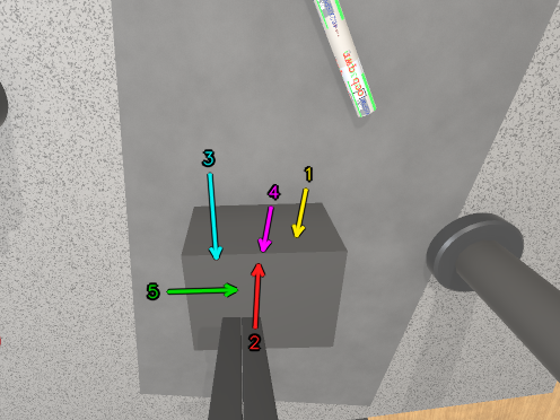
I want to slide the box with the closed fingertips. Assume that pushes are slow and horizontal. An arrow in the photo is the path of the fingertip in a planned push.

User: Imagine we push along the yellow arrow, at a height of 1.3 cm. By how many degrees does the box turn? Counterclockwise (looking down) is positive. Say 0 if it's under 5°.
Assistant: -12

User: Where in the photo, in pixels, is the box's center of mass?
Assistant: [260, 273]

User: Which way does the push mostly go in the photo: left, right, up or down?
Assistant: down
